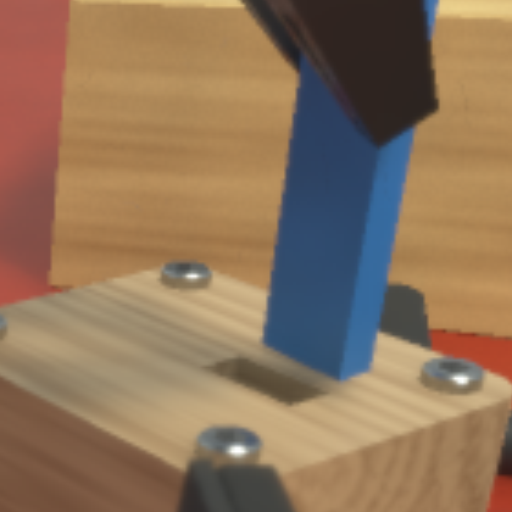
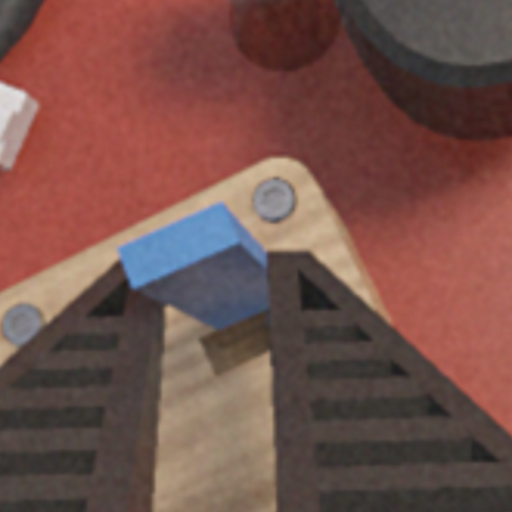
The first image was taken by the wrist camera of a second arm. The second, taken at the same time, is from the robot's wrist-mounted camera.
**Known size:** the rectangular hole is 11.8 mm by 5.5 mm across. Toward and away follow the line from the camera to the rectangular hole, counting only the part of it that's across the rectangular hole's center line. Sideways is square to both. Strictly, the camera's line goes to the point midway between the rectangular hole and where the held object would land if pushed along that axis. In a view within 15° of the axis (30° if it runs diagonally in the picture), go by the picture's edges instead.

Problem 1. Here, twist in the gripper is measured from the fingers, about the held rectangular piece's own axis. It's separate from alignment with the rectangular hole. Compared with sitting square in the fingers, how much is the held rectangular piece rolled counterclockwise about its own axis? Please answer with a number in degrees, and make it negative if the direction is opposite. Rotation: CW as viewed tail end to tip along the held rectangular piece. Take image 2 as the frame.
21
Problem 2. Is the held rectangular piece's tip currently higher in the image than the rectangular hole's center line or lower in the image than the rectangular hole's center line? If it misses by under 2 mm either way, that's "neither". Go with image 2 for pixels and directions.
higher
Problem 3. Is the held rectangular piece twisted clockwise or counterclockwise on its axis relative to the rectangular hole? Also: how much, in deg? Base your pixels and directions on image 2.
2° clockwise
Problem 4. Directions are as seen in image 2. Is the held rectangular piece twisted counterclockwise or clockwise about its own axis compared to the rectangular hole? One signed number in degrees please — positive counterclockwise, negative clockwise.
-2
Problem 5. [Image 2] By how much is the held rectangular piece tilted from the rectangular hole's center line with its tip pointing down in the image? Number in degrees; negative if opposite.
-2
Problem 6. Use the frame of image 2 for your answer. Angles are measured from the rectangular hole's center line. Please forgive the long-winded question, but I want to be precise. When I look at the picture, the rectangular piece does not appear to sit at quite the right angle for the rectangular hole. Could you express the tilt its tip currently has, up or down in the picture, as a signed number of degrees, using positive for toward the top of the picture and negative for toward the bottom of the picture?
+2°
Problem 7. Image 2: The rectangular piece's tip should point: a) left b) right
b
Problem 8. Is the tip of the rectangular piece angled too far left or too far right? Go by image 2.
Too far left
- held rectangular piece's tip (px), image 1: (314,357)
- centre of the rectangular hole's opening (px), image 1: (264,380)
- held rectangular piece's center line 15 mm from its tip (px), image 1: (338,209)
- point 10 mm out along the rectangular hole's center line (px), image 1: (278,282)
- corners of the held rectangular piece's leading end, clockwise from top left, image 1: (261,344), (291,334), (370,371), (339,381)
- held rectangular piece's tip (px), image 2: (249,298)
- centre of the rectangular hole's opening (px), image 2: (248,337)
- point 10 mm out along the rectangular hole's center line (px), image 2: (233,329)
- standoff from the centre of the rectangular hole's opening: 2 mm
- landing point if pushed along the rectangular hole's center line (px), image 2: (252,301)
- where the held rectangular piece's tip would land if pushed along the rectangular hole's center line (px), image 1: (311,379)
